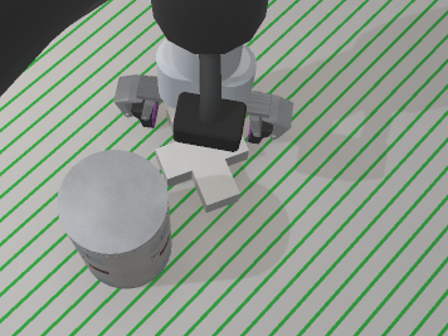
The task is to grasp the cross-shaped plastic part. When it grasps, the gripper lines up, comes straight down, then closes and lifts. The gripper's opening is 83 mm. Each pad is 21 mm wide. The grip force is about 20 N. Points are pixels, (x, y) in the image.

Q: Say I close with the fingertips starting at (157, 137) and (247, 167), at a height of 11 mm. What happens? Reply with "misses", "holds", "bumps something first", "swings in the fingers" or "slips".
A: holds
